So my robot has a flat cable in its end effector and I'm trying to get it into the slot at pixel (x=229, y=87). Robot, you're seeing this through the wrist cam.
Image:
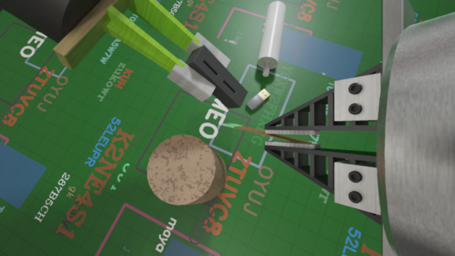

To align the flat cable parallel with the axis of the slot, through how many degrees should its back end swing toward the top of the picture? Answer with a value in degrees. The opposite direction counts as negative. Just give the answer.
+14
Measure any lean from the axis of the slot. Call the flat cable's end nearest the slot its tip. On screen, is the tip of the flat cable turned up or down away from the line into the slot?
up
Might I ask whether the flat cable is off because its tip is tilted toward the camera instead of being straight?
Yes
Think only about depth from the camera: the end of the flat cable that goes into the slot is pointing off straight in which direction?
Toward the camera
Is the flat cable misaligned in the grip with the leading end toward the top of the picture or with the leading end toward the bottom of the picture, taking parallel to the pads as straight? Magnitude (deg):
12° up
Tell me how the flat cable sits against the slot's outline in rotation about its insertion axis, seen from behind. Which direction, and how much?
Counterclockwise, 32 degrees
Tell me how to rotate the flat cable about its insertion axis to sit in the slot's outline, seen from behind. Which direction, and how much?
Clockwise, 32 degrees
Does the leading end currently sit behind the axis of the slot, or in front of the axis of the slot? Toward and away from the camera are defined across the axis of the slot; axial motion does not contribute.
In front
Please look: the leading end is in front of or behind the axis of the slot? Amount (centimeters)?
1.6 cm in front
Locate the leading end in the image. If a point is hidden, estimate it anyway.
(226, 123)
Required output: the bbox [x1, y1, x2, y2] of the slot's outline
[223, 80, 236, 93]
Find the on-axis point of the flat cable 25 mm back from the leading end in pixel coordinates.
(258, 131)
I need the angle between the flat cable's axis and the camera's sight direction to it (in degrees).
60
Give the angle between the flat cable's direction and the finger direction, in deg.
25
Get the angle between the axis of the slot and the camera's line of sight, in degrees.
42
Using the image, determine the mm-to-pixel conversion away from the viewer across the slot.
1.0
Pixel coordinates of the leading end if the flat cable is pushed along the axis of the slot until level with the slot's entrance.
(217, 123)
